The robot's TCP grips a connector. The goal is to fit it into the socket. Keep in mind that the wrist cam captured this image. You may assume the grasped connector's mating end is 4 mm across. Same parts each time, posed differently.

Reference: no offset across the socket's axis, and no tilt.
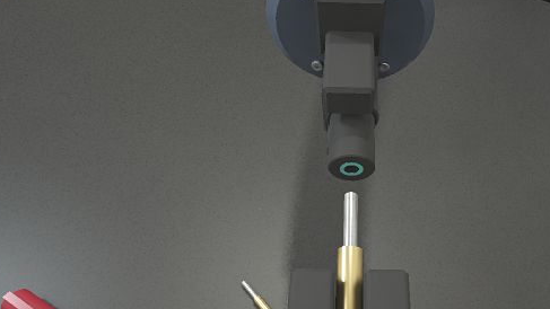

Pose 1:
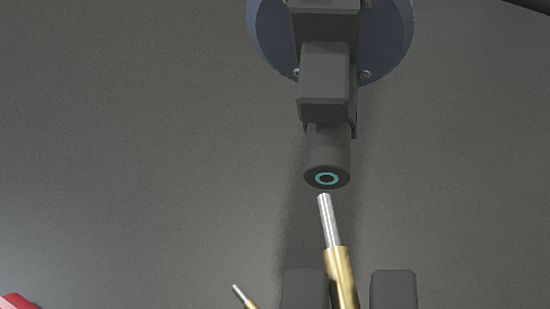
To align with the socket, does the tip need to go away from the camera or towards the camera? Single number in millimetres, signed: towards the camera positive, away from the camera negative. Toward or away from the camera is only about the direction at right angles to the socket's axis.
-2
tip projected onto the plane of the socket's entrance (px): (324, 174)
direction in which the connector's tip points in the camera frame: [-0.22, -0.86, 0.46]

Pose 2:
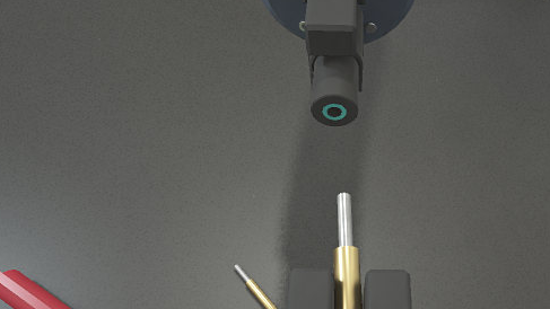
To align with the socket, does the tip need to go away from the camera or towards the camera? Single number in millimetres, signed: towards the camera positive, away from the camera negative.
9
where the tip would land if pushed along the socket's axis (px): (345, 132)
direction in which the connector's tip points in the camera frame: [-0.06, -0.86, 0.50]

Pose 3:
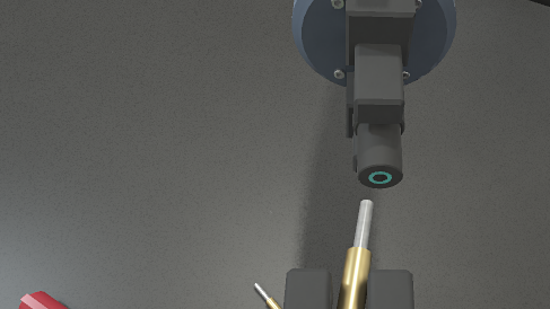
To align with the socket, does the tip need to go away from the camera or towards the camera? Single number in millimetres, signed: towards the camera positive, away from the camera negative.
-1
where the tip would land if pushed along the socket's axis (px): (367, 176)
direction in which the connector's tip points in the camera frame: [0.13, -0.79, 0.60]

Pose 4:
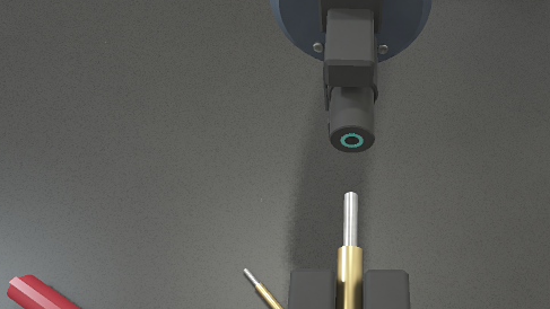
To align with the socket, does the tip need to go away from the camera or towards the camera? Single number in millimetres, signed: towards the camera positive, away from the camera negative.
0
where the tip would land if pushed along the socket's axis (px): (351, 140)
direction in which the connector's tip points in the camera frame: [0.00, -0.87, 0.49]

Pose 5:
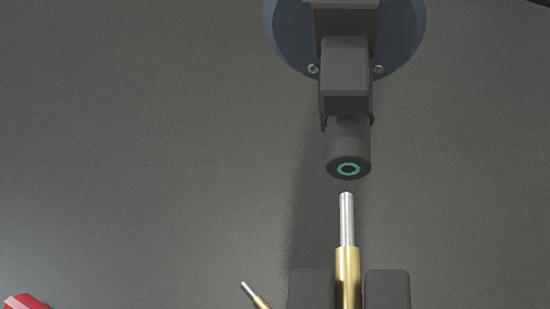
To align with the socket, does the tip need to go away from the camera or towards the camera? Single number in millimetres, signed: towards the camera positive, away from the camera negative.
-4
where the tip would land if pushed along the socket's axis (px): (346, 162)
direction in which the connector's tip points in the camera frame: [-0.04, -0.87, 0.48]

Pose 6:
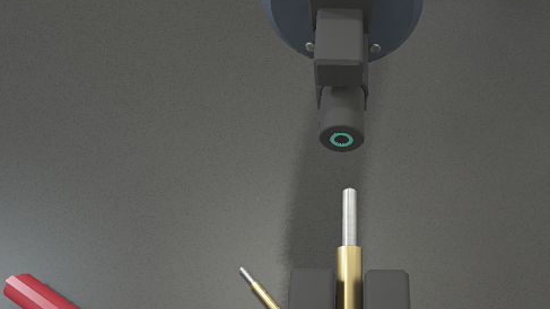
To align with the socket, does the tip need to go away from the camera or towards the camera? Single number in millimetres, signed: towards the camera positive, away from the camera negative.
-3
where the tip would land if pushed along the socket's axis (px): (350, 134)
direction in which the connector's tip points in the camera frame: [-0.01, -0.91, 0.41]

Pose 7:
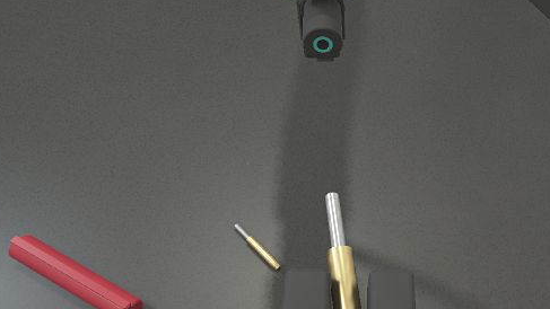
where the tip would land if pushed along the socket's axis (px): (327, 44)
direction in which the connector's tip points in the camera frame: [-0.15, -0.87, 0.47]
